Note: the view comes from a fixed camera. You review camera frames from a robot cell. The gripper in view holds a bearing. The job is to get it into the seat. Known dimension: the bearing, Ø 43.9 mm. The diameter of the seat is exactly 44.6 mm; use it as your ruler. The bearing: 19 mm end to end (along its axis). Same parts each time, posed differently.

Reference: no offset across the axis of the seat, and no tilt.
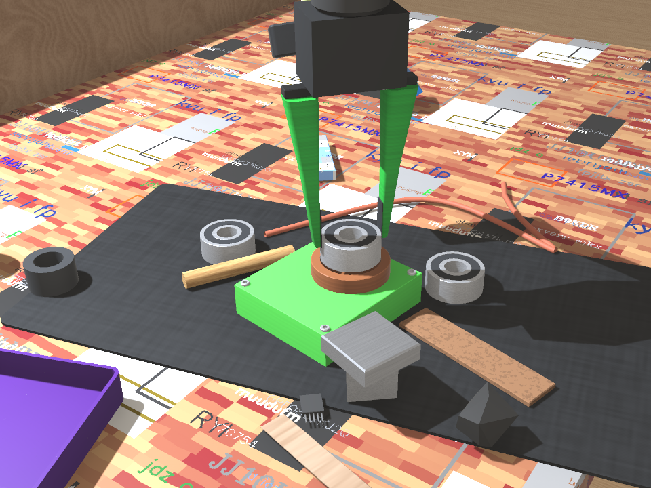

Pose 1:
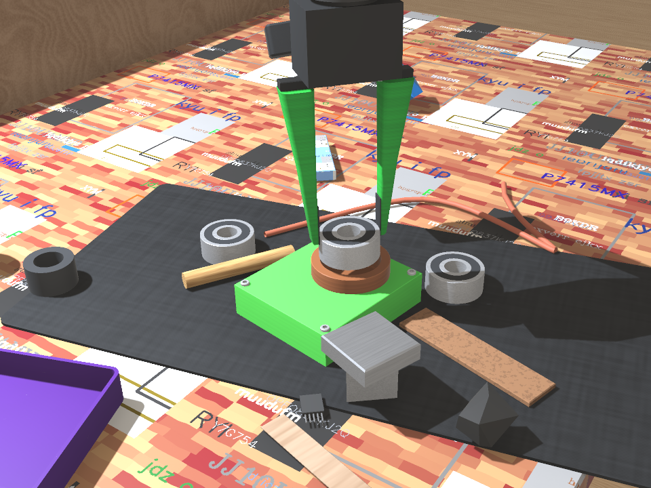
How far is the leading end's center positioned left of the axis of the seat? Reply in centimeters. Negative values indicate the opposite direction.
0.08
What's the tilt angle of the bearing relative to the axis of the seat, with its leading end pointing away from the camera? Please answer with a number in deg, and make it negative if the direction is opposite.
1
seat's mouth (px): (350,258)
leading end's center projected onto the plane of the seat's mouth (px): (349,260)

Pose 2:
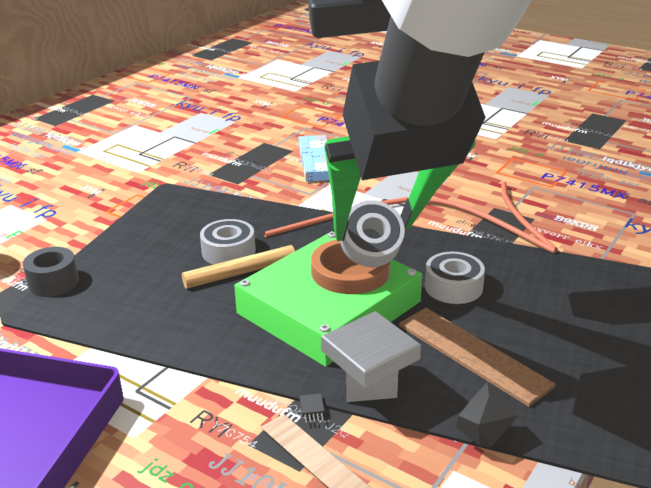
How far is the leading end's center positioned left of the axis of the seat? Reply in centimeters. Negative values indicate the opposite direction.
-1.39
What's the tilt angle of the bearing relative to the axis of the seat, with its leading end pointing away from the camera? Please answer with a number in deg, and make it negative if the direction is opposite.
34
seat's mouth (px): (350,258)
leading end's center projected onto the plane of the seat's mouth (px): (369,255)

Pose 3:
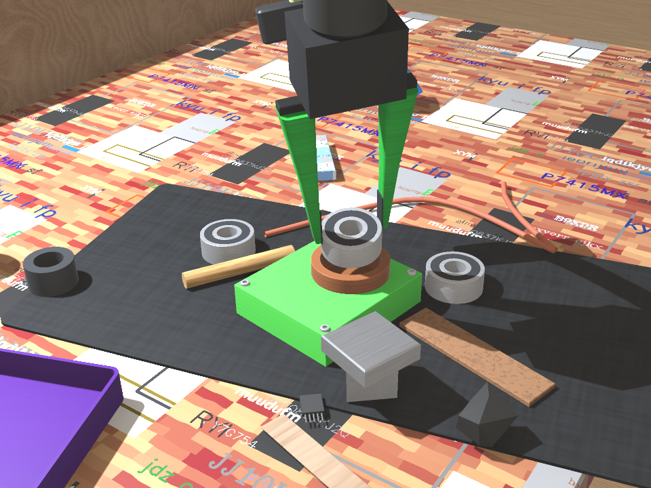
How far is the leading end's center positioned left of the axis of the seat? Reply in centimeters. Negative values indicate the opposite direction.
-0.05
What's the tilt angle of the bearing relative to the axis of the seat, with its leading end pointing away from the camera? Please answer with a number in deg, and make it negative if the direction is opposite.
12
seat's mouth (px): (350,258)
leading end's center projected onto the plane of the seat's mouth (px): (351,255)
